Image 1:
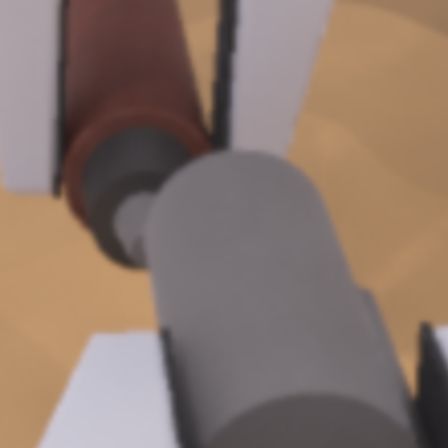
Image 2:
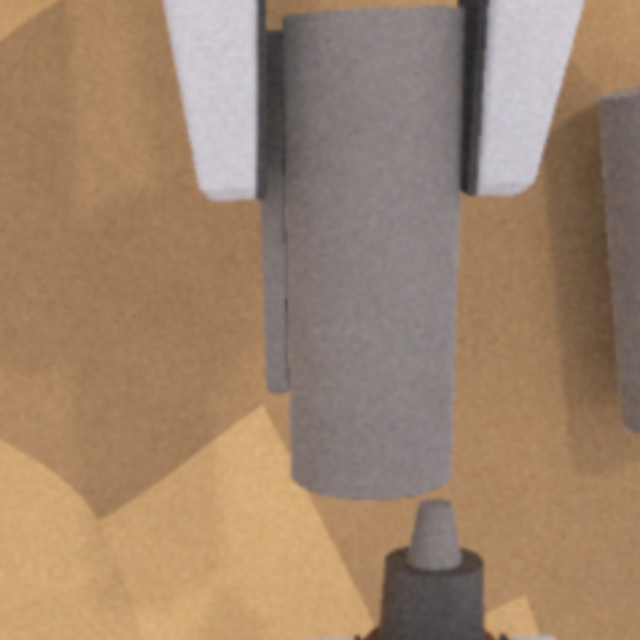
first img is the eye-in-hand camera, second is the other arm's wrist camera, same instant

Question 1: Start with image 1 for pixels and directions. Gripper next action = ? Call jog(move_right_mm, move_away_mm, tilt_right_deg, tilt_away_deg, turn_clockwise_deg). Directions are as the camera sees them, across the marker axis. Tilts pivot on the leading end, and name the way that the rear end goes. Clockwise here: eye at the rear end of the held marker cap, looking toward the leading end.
jog(-8.8, 2.4, -1, 1, 0)
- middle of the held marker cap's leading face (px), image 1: [236, 234]
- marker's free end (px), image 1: [149, 251]
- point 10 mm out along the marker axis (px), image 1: [155, 295]
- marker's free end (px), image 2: [435, 503]
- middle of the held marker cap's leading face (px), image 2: [370, 476]
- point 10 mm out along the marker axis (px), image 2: [438, 420]
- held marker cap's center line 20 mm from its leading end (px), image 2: [371, 297]
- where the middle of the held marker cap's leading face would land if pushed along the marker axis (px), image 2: [369, 516]
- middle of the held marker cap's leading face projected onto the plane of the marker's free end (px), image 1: [231, 213]
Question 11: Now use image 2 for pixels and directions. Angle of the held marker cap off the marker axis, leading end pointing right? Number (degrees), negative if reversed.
0.4
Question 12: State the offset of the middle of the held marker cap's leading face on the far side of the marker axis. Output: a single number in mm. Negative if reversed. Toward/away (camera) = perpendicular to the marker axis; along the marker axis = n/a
-5.1
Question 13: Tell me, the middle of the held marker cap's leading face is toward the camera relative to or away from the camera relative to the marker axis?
toward
